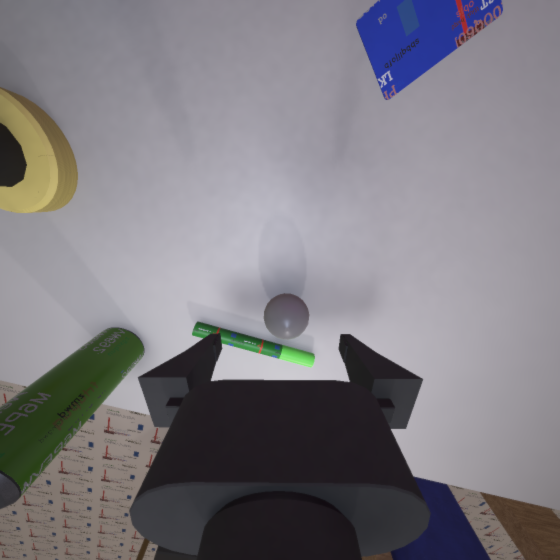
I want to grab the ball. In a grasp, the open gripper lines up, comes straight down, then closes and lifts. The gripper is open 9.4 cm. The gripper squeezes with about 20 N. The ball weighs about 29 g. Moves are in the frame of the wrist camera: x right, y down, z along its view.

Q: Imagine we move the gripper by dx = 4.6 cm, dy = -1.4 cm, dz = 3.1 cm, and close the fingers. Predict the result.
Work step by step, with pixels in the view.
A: Open fingertips: [279, 316] and [378, 316]
Their height above the table: 3.1 cm
Way in: a finger hits the ball at [279, 328].
Answer: A finger hits the ball on the way in.

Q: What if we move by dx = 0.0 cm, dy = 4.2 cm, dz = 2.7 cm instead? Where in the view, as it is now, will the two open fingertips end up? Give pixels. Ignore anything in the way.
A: [229, 377] and [330, 378]

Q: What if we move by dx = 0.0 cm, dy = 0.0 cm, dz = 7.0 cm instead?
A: [239, 322] and [321, 322]
